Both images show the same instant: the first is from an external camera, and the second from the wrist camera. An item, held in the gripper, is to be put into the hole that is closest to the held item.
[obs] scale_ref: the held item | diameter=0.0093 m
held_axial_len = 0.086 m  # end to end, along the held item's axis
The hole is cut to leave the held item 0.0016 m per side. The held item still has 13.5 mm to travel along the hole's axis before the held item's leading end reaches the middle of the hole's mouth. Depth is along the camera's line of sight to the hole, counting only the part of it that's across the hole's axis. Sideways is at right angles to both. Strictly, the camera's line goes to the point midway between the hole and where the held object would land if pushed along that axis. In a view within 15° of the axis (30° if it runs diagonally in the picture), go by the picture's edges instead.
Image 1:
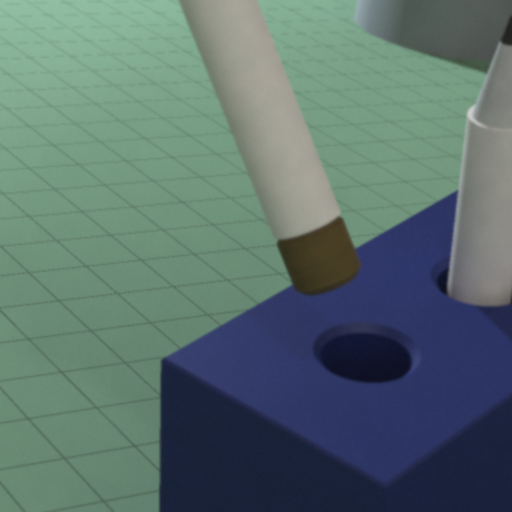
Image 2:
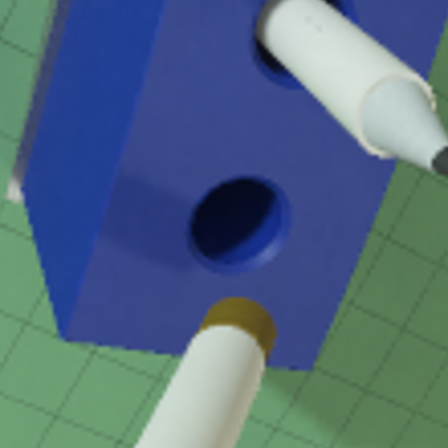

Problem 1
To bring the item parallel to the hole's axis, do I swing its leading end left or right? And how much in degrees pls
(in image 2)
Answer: 22 degrees left
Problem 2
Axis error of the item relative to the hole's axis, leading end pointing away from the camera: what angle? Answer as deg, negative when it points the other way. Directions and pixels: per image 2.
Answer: 19
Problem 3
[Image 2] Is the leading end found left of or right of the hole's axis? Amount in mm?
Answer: 6.2 mm left
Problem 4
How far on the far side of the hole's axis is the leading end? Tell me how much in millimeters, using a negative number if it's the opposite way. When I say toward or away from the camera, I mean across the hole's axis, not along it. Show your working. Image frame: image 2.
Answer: Image 2: leading end at [241, 327], hole at [239, 226]
Image 1: leading end at [330, 283], hole at [366, 351]
Let g be the gap along the axis, d the offset away from image 2's camera, and s the offset to the right in image 2
s ≈ -6.2 mm
In image 2 it looks 10.7 mm out along the axis: 0.55 g + 0.83 d + 0.03 s = 10.7
In image 1 it looks 8.4 mm out along the axis: 0.83 g - 0.55 d + 0.09 s = 8.4
Solving: g = 13.5 mm, d = 4.1 mm
=> 4.1
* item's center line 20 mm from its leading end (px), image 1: [274, 143]
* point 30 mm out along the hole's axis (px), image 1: [383, 158]
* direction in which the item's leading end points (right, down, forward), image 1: [0.38, 0.91, 0.16]
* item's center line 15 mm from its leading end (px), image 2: [213, 389]
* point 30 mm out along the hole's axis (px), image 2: [317, 355]
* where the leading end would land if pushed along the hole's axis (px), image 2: [212, 272]
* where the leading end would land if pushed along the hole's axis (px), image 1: [324, 368]
